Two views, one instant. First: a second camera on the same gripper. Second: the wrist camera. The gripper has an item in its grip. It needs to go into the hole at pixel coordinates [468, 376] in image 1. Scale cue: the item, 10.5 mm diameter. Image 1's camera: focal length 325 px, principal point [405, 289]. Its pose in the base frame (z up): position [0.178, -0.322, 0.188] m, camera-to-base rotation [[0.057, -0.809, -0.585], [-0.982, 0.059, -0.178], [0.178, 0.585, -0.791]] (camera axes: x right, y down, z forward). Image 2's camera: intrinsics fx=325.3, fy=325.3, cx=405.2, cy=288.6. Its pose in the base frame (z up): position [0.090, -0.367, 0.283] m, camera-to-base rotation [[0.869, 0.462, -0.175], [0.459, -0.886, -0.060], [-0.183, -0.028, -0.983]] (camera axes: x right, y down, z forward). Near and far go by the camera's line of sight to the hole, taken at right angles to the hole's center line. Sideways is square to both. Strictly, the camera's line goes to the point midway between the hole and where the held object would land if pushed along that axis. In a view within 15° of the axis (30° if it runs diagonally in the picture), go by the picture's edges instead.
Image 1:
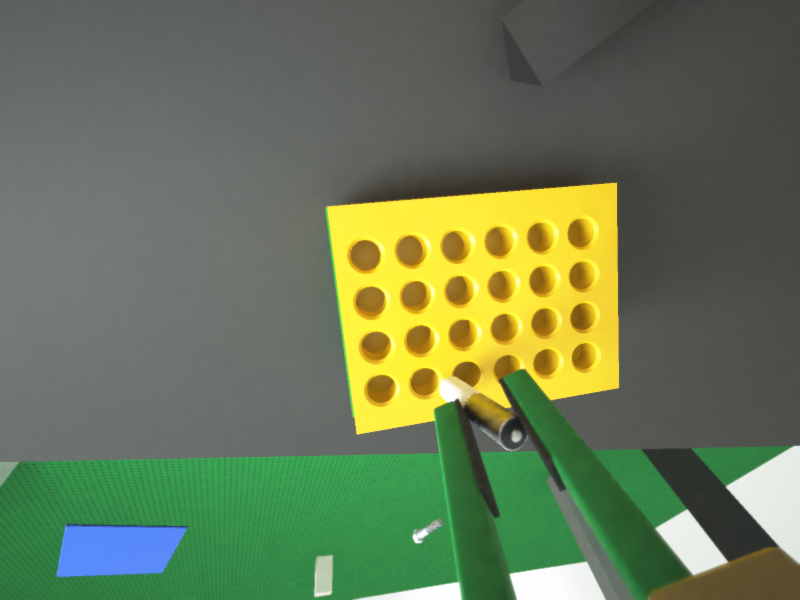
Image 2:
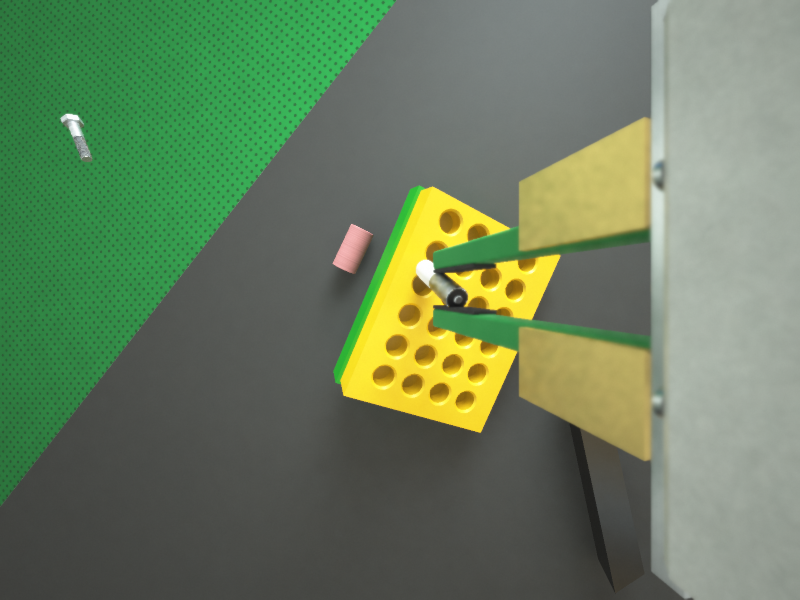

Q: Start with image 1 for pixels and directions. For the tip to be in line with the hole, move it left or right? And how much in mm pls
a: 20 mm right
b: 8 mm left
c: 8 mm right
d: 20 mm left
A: c
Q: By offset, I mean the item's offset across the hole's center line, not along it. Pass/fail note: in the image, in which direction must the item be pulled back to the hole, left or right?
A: Right
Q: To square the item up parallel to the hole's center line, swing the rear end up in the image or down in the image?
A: Down
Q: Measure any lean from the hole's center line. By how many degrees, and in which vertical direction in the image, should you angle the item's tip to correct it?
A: 5° up
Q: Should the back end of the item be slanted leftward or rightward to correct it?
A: It should be slanted leftward.
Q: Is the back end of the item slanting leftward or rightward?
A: It slants rightward.
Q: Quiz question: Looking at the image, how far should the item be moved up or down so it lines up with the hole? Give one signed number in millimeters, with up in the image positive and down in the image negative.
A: +5 mm
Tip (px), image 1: [450, 388]
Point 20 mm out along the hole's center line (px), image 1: [485, 396]
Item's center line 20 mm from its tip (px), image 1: [474, 405]
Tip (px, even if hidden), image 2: [424, 269]
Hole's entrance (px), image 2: [423, 285]
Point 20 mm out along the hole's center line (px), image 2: [437, 291]
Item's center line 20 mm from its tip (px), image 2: [437, 281]
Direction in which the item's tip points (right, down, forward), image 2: [-0.27, -0.35, 0.90]
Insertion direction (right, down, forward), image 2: [-0.28, -0.17, 0.95]
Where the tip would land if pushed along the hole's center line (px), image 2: [424, 269]
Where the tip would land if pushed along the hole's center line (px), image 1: [450, 387]
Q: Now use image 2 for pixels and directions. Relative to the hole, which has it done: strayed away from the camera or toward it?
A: toward
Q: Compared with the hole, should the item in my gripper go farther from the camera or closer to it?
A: It should go farther from the camera.
